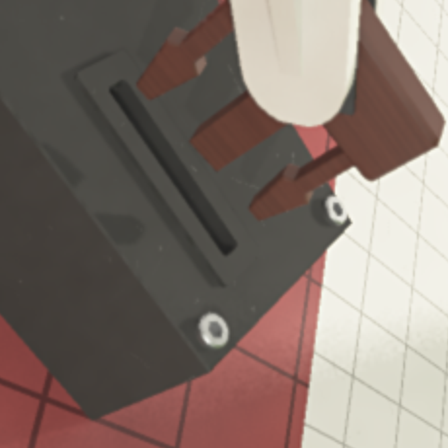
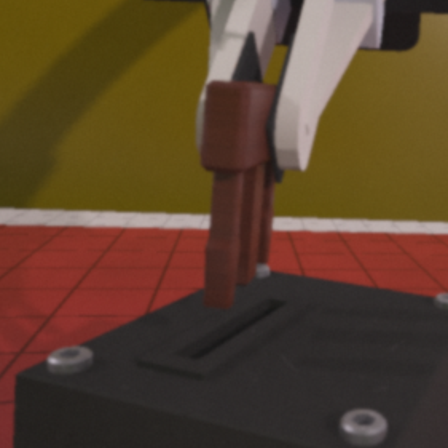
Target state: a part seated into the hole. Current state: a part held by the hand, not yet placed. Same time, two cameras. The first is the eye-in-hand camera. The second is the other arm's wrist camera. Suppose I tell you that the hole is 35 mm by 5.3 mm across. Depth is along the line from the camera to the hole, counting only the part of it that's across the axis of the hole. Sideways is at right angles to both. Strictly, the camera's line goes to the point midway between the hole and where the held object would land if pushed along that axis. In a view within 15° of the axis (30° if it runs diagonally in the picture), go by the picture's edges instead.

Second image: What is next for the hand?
Turn the part 15° clockwise, as seen from its back end. Then slide it straight in.
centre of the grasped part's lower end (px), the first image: (205, 150)
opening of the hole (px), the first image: (176, 171)
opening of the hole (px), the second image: (237, 324)
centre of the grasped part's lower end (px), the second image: (240, 280)
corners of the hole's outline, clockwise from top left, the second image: (171, 354), (267, 298), (288, 301), (197, 360)
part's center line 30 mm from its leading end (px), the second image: (252, 130)
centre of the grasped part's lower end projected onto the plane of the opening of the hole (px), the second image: (237, 324)
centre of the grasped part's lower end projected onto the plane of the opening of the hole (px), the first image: (176, 171)
